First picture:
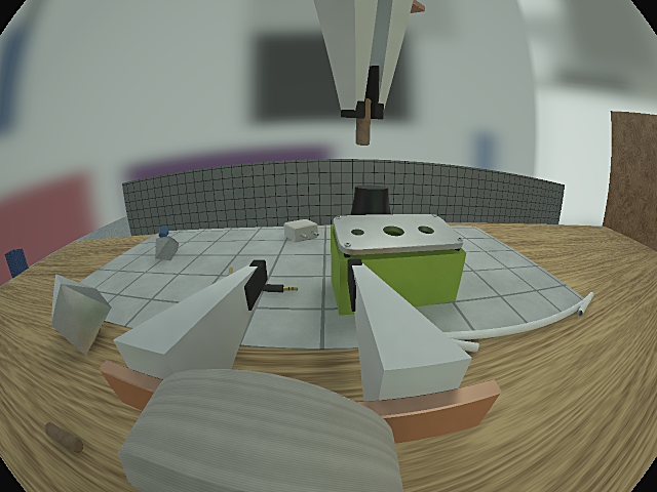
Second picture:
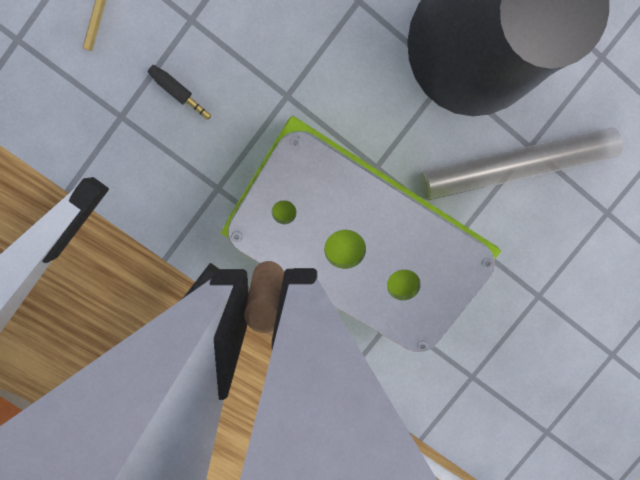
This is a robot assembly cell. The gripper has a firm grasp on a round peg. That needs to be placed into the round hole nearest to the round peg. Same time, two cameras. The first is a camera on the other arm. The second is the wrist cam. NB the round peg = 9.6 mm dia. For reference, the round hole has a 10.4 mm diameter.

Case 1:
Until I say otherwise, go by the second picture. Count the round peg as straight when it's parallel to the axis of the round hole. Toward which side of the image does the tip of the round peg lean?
Left
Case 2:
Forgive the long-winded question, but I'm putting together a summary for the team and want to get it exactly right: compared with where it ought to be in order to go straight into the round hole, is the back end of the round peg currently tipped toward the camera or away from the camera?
Toward
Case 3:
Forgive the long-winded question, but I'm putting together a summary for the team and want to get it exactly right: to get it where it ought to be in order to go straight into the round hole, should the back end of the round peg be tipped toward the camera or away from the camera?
Away
